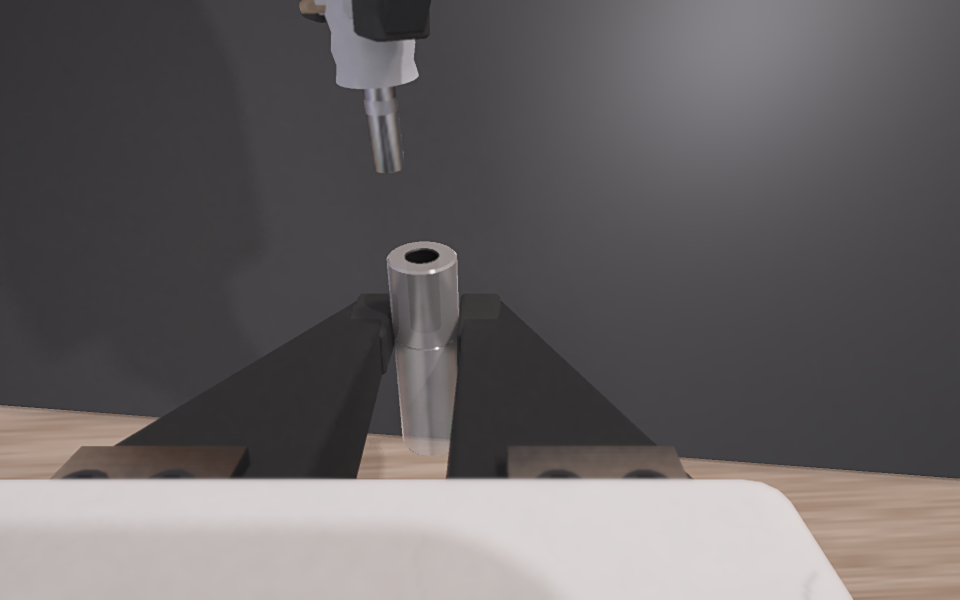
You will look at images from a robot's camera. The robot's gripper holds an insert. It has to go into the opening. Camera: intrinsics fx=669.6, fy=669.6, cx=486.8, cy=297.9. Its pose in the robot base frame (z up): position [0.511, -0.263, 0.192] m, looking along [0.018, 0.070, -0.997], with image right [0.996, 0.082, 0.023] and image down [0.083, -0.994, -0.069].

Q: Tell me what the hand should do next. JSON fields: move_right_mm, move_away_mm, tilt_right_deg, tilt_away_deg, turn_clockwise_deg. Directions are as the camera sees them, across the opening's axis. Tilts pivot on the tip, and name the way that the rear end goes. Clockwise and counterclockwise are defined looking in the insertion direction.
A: {"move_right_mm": 4.3, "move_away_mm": -1.4, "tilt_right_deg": 3, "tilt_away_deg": 1, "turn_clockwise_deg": 0}
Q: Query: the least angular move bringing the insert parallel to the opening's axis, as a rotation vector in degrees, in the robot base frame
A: [-2, 1, -2]
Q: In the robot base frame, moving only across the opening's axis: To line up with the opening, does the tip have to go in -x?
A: no
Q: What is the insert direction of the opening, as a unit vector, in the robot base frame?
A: [0.09, -0.82, -0.56]
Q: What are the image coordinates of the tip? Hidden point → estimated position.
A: (389, 167)
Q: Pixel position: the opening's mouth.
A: (421, 255)
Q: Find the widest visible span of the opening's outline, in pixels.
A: 32
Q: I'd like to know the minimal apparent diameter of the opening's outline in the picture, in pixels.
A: 14
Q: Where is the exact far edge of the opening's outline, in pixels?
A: (421, 248)
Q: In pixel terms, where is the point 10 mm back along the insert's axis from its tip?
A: (381, 106)
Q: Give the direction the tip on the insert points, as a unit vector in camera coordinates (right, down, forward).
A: [0.05, 0.85, 0.53]
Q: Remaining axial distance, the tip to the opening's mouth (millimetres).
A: 15.5 mm
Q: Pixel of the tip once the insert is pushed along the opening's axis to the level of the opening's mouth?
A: (396, 253)
